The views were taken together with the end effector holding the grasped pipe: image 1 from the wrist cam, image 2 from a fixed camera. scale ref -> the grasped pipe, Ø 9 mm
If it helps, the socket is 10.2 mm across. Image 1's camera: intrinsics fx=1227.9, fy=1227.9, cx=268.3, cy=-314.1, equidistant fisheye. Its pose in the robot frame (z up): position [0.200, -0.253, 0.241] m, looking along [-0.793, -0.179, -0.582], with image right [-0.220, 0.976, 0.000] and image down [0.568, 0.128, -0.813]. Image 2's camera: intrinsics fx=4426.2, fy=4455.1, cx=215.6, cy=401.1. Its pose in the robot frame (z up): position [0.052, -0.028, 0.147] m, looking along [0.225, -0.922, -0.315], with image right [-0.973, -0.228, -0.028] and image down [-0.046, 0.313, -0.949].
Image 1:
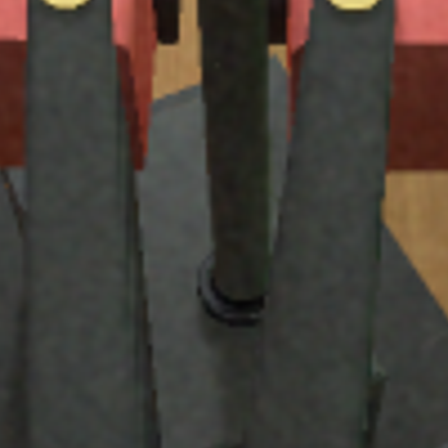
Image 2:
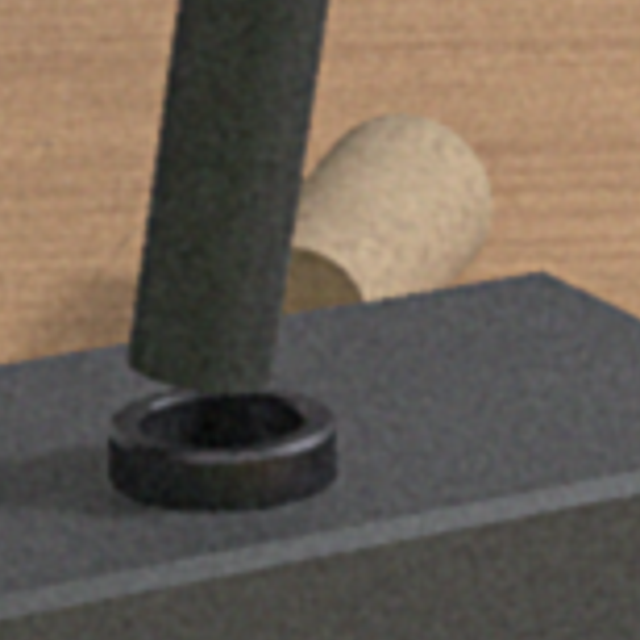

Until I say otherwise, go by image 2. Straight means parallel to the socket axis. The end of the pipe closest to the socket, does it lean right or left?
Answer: It leans left.
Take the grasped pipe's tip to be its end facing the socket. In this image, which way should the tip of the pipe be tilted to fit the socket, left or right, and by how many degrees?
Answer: Right, 10 degrees
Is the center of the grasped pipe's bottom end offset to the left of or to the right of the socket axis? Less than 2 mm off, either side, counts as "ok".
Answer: ok
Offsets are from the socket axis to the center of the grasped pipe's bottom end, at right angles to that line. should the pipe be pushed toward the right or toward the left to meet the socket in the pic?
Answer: toward the right
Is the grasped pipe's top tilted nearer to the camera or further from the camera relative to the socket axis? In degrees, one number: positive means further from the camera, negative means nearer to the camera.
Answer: 0
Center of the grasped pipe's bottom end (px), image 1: (242, 277)
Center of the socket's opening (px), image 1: (241, 279)
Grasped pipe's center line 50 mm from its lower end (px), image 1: (234, 48)
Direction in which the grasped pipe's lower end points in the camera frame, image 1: [0.01, 0.90, 0.44]
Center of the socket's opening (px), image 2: (221, 418)
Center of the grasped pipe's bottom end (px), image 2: (198, 369)
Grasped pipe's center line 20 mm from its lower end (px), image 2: (246, 49)
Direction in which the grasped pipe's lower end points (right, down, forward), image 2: [-0.14, 0.94, 0.30]
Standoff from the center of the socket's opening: 3.3 mm
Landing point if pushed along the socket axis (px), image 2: (200, 420)
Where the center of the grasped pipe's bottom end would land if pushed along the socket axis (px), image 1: (243, 286)
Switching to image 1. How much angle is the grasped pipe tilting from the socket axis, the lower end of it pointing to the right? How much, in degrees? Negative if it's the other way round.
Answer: 0
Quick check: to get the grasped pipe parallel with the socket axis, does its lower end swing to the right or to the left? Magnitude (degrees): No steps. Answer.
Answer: 0°
